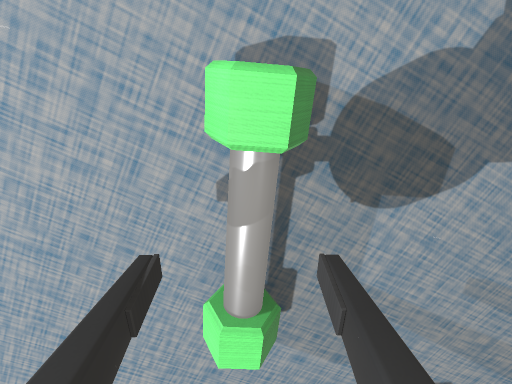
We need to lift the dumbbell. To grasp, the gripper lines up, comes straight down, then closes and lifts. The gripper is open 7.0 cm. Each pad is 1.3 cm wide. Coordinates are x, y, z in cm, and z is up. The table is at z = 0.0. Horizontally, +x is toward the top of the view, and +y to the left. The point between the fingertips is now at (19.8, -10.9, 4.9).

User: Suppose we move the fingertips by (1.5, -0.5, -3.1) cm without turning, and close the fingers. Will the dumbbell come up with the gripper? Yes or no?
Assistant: Yes

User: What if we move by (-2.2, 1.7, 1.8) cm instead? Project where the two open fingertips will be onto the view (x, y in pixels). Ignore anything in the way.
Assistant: (115, 336) and (283, 334)

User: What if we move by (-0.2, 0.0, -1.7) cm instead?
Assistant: (171, 245) and (309, 245)
